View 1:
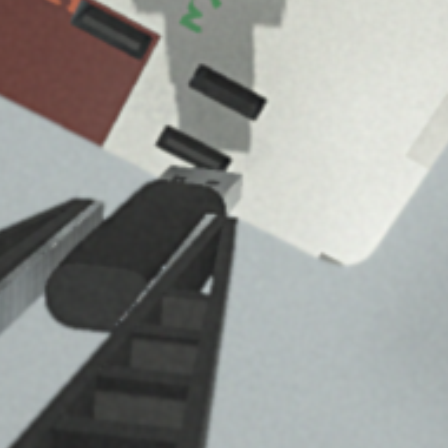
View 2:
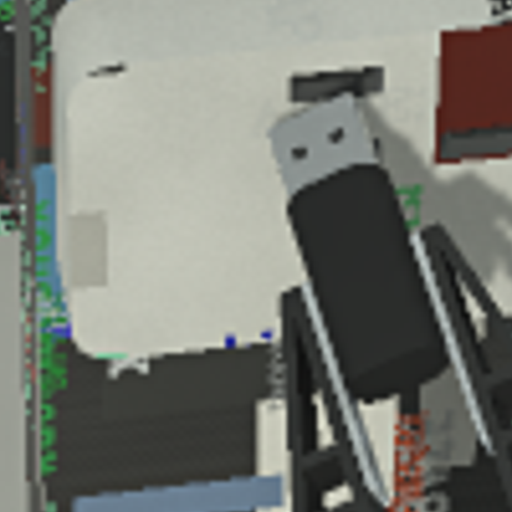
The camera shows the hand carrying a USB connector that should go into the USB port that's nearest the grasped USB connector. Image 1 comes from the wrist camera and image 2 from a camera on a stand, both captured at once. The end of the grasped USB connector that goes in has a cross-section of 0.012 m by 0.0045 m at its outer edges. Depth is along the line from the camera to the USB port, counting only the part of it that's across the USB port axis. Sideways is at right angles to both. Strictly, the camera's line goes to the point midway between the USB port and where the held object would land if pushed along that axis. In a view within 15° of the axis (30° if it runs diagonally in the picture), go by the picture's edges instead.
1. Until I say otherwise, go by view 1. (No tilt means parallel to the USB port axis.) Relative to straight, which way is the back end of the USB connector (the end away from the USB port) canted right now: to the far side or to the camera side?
Camera side

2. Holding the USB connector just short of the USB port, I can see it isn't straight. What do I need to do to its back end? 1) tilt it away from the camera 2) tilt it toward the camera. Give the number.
1

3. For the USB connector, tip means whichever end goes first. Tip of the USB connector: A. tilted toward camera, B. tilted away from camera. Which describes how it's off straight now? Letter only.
B

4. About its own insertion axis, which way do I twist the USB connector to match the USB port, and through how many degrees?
Clockwise, through 25 degrees.

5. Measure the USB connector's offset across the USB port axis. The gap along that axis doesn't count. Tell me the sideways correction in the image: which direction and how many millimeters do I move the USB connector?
Left, 4.2 mm

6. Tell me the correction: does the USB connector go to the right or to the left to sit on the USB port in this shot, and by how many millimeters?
To the left, 4.2 millimeters

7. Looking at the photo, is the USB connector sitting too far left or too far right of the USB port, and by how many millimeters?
Too far right, 4.2 mm

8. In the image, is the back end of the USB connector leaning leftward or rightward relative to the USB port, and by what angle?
Leftward, 6°

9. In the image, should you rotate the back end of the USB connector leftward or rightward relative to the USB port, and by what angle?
Rightward, 6°

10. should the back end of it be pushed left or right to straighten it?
right
